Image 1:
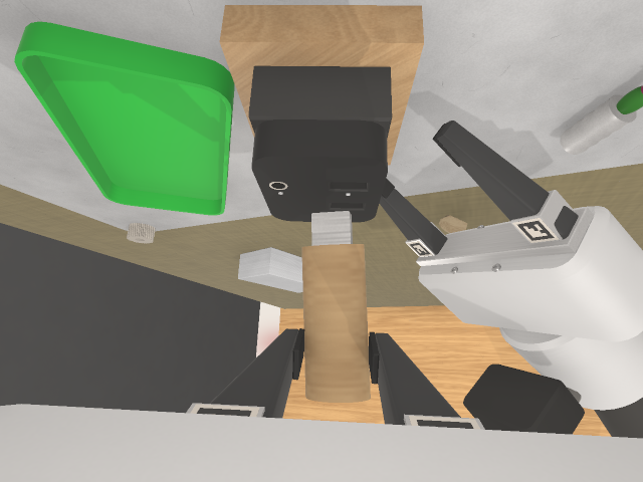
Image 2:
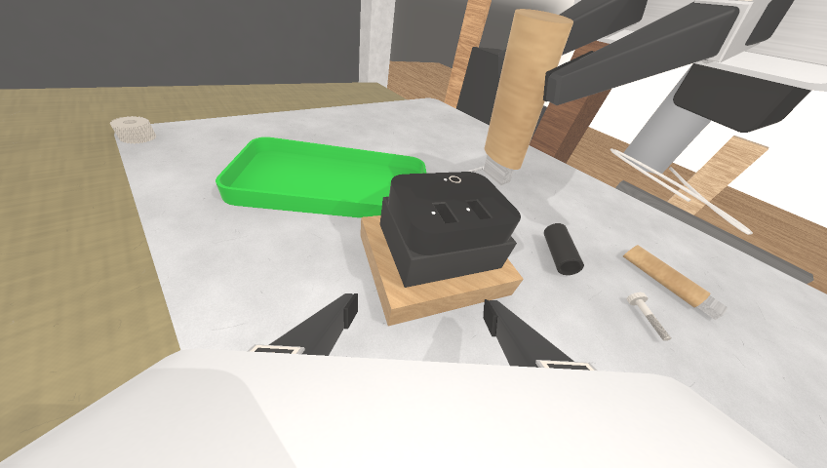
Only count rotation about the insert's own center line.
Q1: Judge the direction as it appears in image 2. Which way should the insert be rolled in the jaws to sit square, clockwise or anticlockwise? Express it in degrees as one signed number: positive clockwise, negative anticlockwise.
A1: 8.8
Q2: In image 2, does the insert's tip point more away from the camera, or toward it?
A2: away
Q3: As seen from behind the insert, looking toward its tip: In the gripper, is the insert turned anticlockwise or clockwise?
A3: anticlockwise
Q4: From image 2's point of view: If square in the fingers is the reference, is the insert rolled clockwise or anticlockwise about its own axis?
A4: anticlockwise
